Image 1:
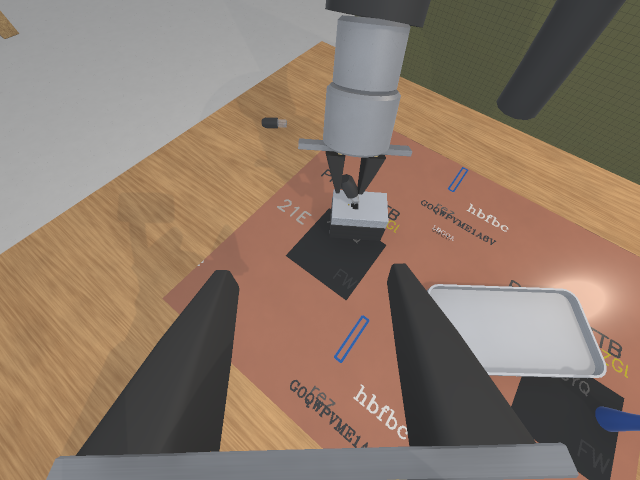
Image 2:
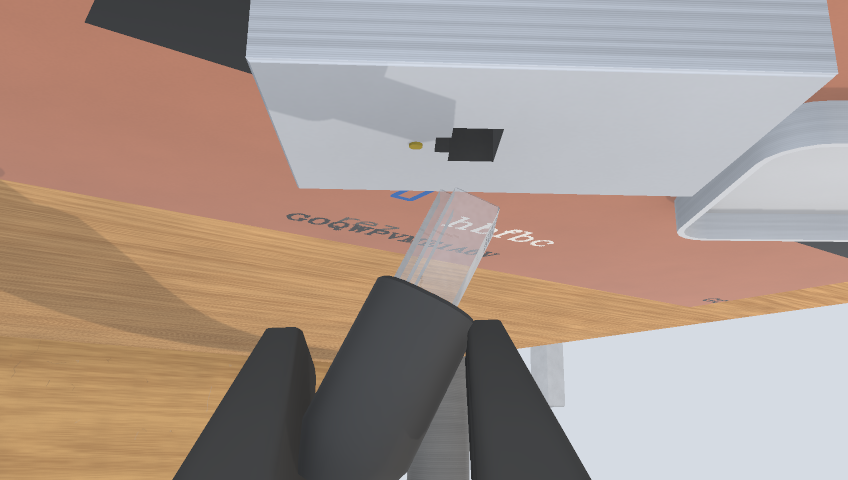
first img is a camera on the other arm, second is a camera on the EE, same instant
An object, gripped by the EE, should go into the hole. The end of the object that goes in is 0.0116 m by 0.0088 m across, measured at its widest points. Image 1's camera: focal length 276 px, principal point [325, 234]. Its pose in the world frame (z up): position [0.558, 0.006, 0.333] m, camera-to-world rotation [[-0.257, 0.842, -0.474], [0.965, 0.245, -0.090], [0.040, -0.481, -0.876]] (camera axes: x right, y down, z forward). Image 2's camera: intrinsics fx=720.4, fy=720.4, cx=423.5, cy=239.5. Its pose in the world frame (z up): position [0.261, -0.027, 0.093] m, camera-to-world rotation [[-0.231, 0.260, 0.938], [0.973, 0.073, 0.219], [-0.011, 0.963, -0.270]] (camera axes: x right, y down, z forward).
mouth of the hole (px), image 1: [355, 205]
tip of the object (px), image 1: [356, 199]
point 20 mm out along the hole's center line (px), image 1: [357, 195]
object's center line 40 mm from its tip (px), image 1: [345, 179]
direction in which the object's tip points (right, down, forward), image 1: [0.40, 0.47, 0.79]
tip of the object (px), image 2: [475, 210]
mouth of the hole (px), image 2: [474, 145]
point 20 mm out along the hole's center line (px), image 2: [475, 279]
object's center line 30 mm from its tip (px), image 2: [376, 405]
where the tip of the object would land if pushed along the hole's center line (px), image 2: [475, 143]
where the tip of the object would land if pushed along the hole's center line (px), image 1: [355, 204]
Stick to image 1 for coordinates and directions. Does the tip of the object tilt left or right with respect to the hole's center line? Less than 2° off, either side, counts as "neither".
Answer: right
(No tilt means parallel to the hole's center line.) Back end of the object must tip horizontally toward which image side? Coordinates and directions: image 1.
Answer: Right
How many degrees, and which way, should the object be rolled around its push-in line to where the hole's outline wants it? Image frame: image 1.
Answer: 3° clockwise.
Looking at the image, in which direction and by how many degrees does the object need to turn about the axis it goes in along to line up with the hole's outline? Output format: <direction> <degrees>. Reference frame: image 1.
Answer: clockwise 3
